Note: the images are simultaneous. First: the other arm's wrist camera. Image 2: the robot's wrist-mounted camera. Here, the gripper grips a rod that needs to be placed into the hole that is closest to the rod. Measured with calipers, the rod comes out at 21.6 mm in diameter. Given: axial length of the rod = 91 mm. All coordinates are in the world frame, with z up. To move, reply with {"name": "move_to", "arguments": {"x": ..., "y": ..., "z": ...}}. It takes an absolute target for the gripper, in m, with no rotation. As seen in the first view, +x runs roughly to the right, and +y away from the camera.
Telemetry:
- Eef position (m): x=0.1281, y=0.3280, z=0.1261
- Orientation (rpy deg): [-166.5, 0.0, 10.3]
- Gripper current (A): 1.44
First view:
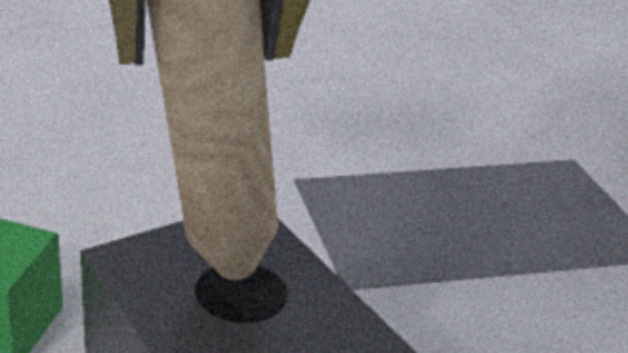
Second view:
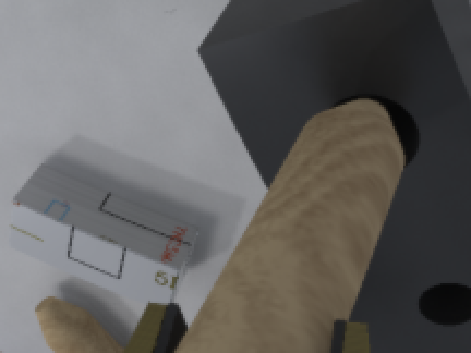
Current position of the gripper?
x=0.1281, y=0.3280, z=0.1261
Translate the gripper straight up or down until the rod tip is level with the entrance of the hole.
{"name": "move_to", "arguments": {"x": 0.1281, "y": 0.3280, "z": 0.1236}}
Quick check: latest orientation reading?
[-166.5, 0.0, 10.3]
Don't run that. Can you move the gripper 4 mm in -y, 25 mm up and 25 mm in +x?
{"name": "move_to", "arguments": {"x": 0.1531, "y": 0.3240, "z": 0.1511}}
